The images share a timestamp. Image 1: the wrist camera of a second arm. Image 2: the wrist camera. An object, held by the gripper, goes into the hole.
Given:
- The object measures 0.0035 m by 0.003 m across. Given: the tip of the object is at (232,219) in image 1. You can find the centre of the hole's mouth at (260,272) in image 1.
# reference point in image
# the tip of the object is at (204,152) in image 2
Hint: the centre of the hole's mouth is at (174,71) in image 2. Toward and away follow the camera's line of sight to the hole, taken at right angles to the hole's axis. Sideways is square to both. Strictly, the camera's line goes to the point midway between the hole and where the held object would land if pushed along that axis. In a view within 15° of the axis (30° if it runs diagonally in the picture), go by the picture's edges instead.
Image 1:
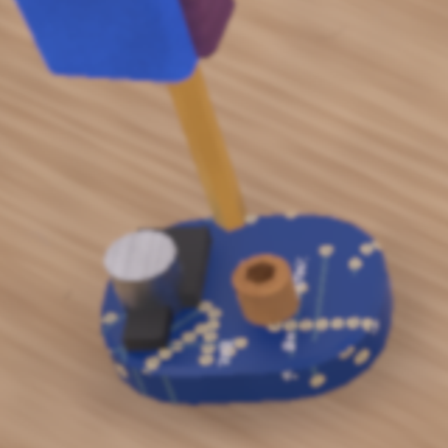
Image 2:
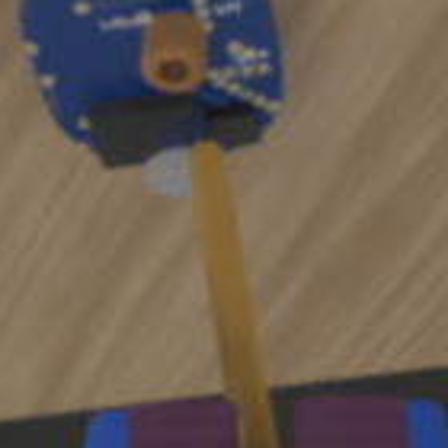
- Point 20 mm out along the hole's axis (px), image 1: (216,136)
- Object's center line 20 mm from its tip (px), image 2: (232,313)
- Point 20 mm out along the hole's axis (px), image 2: (169,227)
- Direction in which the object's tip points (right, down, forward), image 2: [-0.17, -0.61, 0.78]
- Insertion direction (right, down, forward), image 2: [-0.04, -0.66, 0.75]
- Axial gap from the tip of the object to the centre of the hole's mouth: 11.3 mm
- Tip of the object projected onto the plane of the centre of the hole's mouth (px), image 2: (205,68)
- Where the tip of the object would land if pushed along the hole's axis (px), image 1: (256,293)
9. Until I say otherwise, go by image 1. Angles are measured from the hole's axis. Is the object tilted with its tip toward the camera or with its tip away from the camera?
It's tilted 8.1° with its tip away from the camera.
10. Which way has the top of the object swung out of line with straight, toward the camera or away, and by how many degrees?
Toward the camera, 8.1°
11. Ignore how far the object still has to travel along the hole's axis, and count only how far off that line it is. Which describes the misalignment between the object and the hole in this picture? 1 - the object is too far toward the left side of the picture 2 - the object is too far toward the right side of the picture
1
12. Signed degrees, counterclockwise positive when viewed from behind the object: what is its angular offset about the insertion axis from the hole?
-8.8
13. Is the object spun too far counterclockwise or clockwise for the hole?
Clockwise
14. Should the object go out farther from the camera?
Yes
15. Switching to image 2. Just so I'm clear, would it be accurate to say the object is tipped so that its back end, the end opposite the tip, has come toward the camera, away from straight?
Yes
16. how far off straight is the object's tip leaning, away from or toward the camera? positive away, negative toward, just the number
+3.9°
